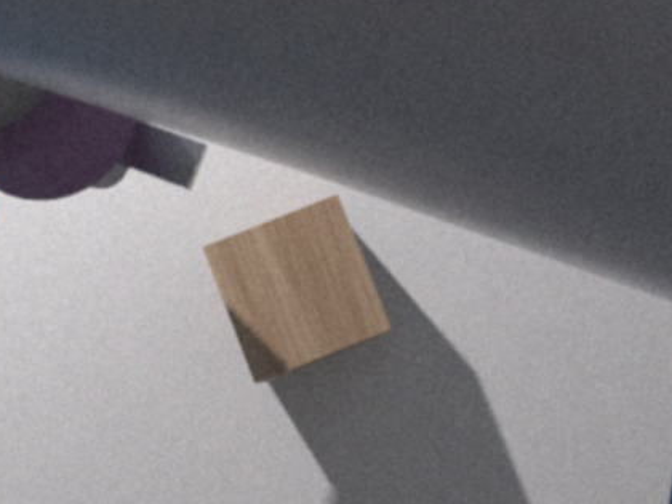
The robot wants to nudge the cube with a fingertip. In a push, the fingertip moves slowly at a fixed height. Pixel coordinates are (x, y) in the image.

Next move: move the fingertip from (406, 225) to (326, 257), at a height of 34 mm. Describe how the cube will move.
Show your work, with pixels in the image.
In the image, it goes mostly left.
The center of mass is at (300, 292).
The push's line passes above the center of mass.
Pushing left, above the center of mass, turns it counterclockwise.
Answer: It slides, and turns counterclockwise by about 25° (seen from above).
